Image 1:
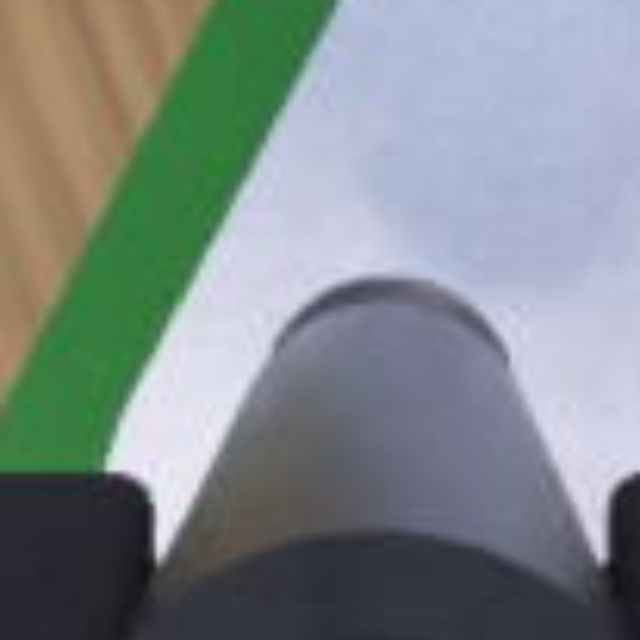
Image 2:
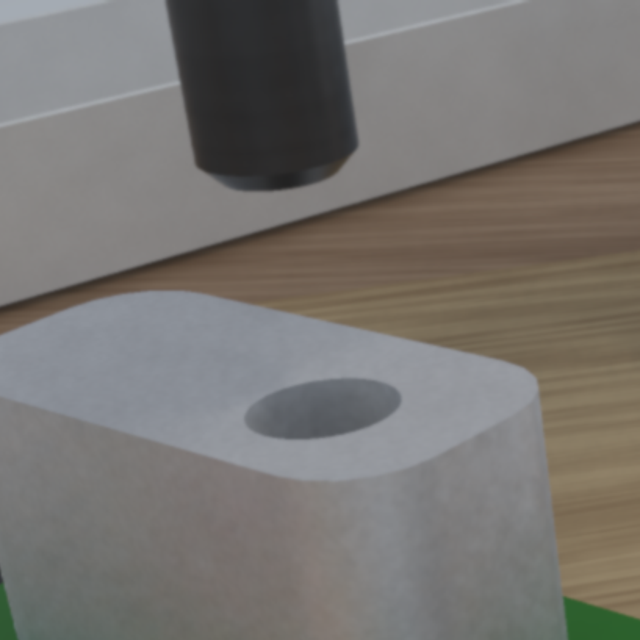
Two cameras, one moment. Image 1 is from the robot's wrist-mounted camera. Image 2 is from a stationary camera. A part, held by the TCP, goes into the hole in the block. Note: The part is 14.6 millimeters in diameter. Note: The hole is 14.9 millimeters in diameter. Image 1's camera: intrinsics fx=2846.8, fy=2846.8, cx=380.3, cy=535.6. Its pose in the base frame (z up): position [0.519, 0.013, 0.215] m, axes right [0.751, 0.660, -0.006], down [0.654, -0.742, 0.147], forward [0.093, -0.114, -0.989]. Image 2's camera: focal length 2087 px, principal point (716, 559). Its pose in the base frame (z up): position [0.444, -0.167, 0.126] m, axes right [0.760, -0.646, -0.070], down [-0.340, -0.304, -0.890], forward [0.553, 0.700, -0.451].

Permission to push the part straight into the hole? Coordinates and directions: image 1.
Yes. It's lined up and straight, so guide it straight in.
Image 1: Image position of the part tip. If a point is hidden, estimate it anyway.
(385, 446)
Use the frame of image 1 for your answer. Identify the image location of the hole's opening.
(388, 404)
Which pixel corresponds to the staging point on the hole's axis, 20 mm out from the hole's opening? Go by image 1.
(386, 444)
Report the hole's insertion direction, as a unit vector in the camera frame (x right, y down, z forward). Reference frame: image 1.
[0.01, -0.15, 0.99]
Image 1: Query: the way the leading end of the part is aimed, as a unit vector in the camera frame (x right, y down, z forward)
[0.00, -0.15, 0.99]
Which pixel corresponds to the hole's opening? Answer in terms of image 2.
(323, 407)
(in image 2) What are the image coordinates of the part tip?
(280, 174)
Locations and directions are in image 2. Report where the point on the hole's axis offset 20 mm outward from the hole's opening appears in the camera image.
(288, 203)
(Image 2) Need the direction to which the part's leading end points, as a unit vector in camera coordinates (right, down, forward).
[0.07, 0.89, 0.45]
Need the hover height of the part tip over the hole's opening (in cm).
2.28 cm
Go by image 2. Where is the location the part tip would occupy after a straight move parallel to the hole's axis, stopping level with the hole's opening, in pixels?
(320, 408)
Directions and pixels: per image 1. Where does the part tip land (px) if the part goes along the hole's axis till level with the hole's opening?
(387, 400)
